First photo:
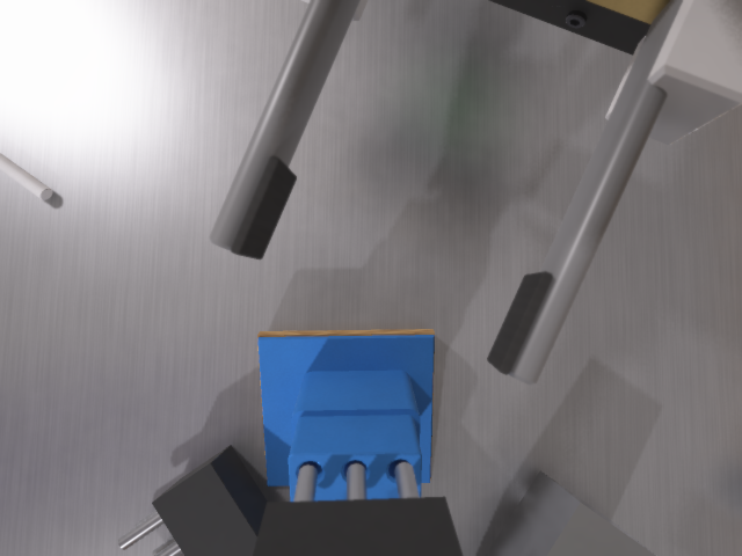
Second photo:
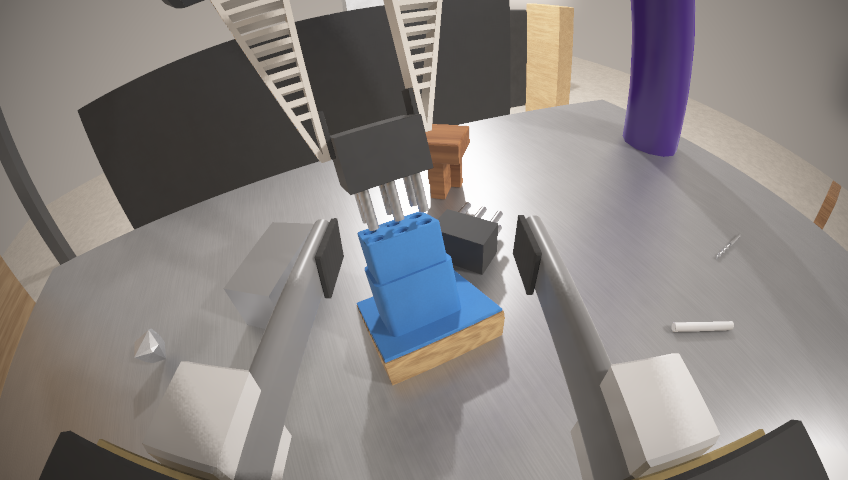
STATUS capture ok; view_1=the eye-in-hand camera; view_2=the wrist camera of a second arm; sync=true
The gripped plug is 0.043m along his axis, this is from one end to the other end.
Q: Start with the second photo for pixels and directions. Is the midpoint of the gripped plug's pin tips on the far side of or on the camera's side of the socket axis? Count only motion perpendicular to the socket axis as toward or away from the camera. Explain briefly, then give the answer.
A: The second photo: leading end at [395, 216], socket at [396, 226]
The first photo: leading end at [356, 493], socket at [355, 491]
Let g be the gap along the axis, d the offset away from the second photo's camera, and s the offset to the right in the second photo
s ≈ 0.7 mm
In the second photo it looks 4.8 mm out along the axis: 0.94 g + 0.33 d = 4.8
In the first photo it looks 0.3 mm out along the axis: 0.6 g + 0.78 d - 0.17 s = 0.3
Solving: g = 6.7 mm, d = -4.6 mm
=> camera's side
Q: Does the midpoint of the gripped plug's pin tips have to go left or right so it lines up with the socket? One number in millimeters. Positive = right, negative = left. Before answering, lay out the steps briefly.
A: Leading end at [395, 216], socket at [396, 226]
Gap along the axis ≈ 6.7 mm
Pushed straight in, it lands at [398, 229]
Its miss has a component of 1.5 px right
Scale that way ≈ 2.13 px/mm
Offset = 1.5 / 2.13 = 0.7 mm
=> -0.7
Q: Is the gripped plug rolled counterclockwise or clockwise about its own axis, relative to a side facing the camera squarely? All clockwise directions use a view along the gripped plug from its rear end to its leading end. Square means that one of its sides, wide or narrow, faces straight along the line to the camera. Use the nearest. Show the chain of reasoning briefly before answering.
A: Across its leading end, its midline runs from [367, 226] to [422, 206]
Square to the camera, that would run from [366, 224] to [424, 208]
So it's rolled about 13° counterclockwise
=> counterclockwise
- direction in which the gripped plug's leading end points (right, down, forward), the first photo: [-0.04, -0.22, 0.98]
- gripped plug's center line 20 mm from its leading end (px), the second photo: [384, 174]
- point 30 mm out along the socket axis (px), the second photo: [380, 165]
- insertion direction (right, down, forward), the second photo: [0.21, 0.90, 0.38]
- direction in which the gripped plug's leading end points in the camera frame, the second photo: [0.22, 0.89, 0.40]
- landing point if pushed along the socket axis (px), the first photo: [356, 476]
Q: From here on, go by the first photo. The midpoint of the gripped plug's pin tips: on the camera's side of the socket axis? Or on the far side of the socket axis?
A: camera's side
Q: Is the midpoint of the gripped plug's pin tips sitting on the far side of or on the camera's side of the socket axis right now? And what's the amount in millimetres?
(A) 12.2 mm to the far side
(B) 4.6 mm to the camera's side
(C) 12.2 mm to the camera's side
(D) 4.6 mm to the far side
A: B
